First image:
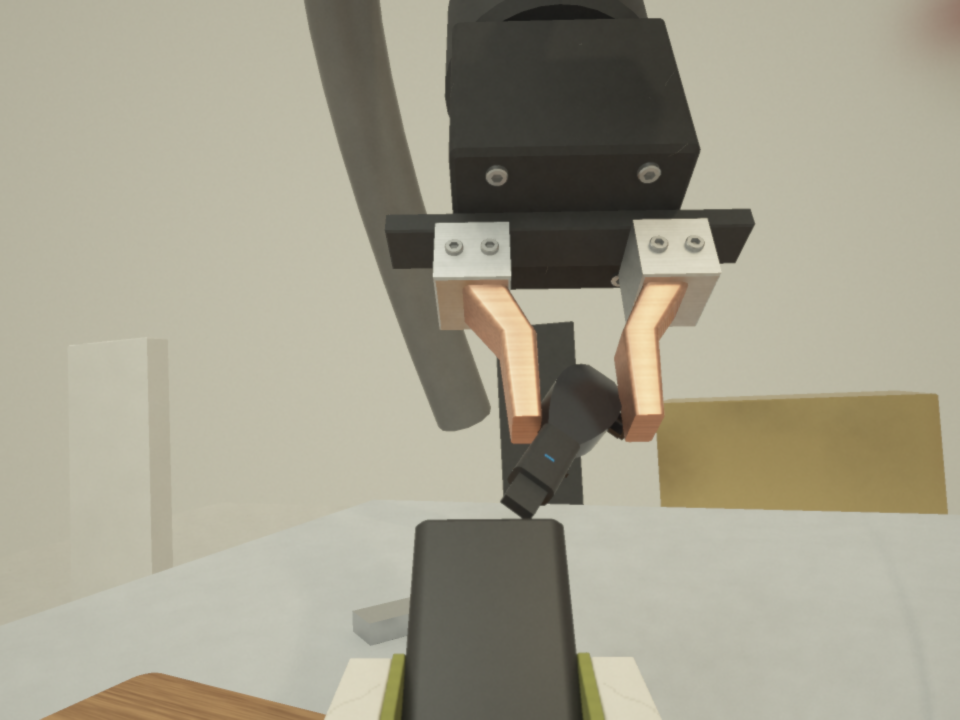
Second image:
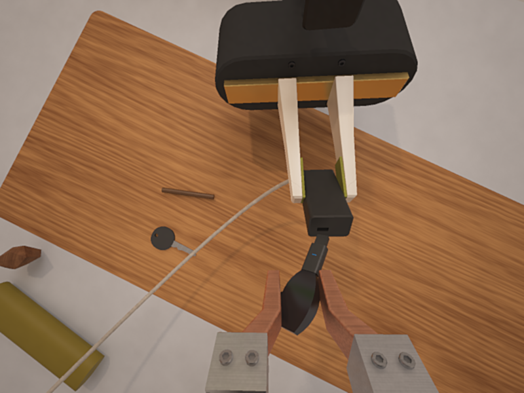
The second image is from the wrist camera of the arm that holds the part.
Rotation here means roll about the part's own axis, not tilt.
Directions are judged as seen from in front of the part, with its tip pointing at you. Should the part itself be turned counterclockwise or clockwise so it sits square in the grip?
Counterclockwise

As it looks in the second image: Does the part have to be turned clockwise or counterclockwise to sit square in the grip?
Clockwise

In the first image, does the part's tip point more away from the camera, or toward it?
Toward
